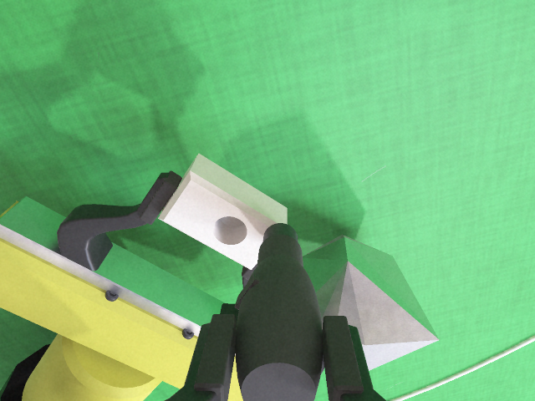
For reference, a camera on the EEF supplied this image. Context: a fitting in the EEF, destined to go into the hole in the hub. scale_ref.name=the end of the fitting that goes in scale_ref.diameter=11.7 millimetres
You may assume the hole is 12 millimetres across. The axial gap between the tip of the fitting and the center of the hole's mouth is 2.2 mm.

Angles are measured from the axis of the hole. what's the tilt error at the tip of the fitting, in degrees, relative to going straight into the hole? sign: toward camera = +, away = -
-9°
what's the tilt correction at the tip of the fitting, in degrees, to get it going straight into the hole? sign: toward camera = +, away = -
+9°
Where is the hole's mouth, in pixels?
(229, 231)
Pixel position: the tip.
(280, 237)
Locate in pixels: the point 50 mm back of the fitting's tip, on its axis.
(279, 339)
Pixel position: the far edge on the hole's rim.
(228, 244)
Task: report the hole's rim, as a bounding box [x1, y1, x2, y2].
[212, 216, 247, 244]
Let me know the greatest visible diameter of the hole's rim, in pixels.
35 px
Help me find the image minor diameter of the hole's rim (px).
28 px
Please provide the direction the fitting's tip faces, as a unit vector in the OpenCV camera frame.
[0.01, -0.34, 0.94]
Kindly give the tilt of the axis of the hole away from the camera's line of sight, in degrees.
35°
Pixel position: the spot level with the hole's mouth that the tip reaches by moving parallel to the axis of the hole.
(280, 234)
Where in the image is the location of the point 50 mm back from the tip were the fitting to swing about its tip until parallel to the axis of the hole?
(276, 364)
